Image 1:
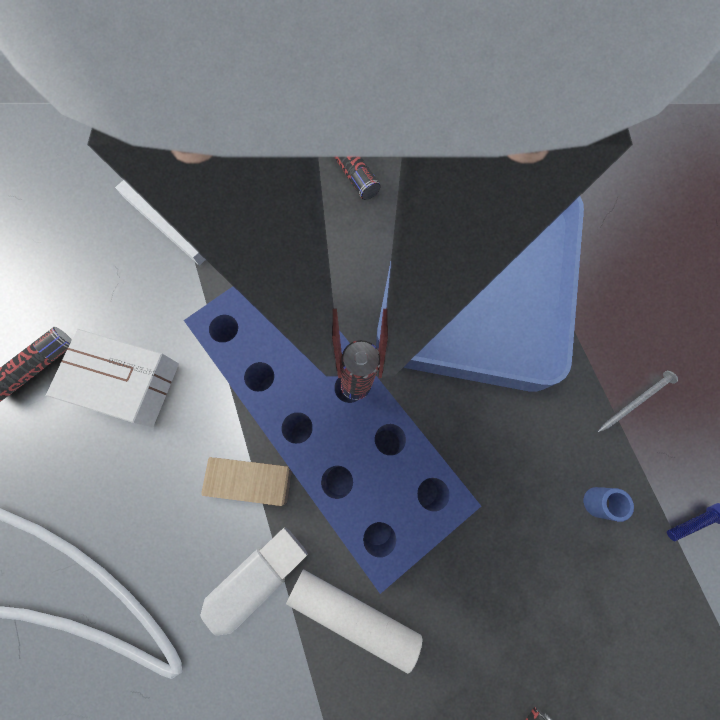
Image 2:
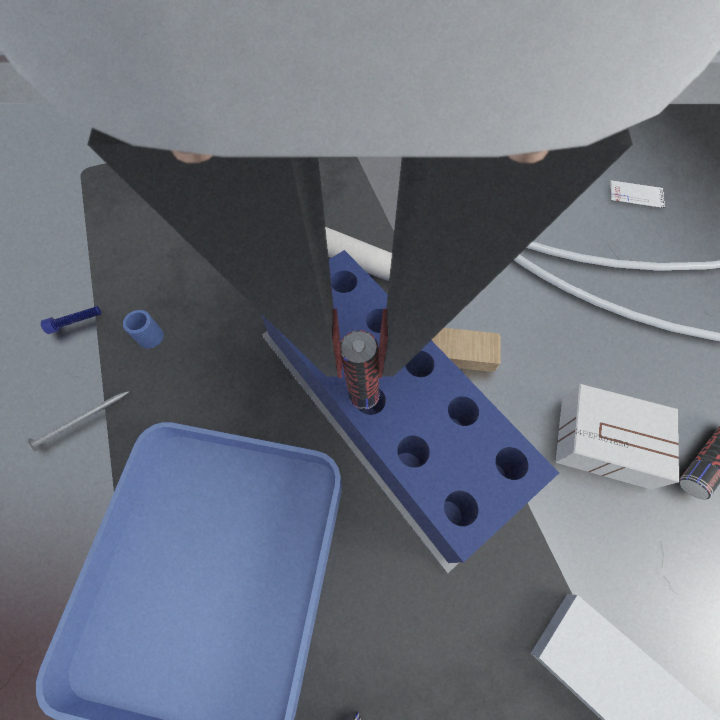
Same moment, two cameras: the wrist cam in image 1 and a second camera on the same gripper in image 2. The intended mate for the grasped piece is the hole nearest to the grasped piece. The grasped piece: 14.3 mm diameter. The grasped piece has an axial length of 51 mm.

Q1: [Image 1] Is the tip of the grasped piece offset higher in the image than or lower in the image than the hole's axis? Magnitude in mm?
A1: 0.0 mm
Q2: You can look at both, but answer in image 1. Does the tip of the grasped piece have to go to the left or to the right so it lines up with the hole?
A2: Left
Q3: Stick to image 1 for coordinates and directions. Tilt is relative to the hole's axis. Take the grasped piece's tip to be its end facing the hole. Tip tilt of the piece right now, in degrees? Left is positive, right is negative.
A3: +3°
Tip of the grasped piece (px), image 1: (355, 385)
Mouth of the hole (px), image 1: (349, 387)
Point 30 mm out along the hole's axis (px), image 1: (347, 374)
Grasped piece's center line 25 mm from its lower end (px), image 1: (358, 373)
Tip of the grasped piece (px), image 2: (364, 395)
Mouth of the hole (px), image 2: (370, 400)
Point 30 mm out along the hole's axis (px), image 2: (372, 375)
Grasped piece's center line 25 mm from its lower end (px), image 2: (361, 374)
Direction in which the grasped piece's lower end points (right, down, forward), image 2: [0.05, 0.43, 0.90]
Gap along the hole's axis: 6.6 mm
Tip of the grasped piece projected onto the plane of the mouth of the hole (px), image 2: (363, 400)
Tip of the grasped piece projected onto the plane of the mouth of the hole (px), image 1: (356, 387)
